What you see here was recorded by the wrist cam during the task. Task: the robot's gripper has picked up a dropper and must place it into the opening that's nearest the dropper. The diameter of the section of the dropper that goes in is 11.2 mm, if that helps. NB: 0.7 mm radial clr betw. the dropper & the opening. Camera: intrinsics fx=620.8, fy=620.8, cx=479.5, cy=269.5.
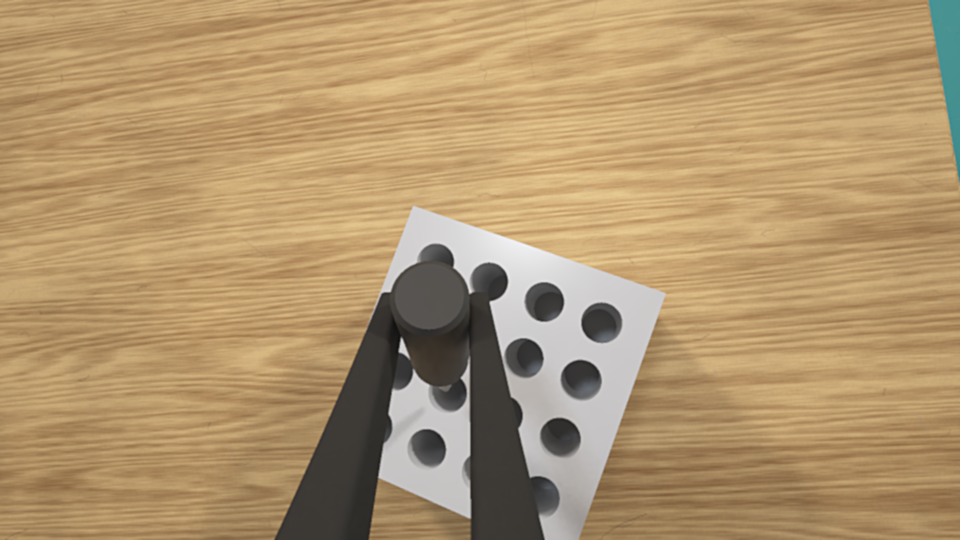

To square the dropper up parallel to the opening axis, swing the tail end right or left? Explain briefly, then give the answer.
Tip at (445, 387)
50 mm back along its center line: (438, 348)
If it were straight, that would be at (396, 403)
The difference has a component of 38.4 px right
At about 4.25 px/mm, that's 38.4 / 4.25 = 9.0 mm
Its tail end leans asin(9.0 / 50) = 10° that way, so its tip points left
Answer: Left
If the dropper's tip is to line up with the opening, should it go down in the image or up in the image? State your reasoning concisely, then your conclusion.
Tip at (445, 387), opening at (447, 392)
Gap along the axis ≈ 6.1 mm
Pushed straight in, it lands at (449, 386)
Its miss has a component of 6.4 px up in the image
Scale that way ≈ 3.22 px/mm
Offset = 6.4 / 3.22 = 2.0 mm
Answer: Down
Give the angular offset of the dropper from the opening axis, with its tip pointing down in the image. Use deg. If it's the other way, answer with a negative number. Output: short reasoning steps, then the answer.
Tip at (445, 387)
50 mm back along its center line: (438, 348)
If it were straight, that would be at (396, 403)
The difference has a component of 54.5 px up in the image
At about 4.44 px/mm, that's 54.5 / 4.44 = 12.3 mm
Its tail end leans asin(12.3 / 50) = 14° that way, so its tip points down in the image
Answer: +14
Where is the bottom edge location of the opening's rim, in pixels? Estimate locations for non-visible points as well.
(447, 413)
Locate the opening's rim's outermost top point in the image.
(447, 372)
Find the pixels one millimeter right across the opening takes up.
3.1
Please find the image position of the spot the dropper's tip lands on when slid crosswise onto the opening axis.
(443, 394)
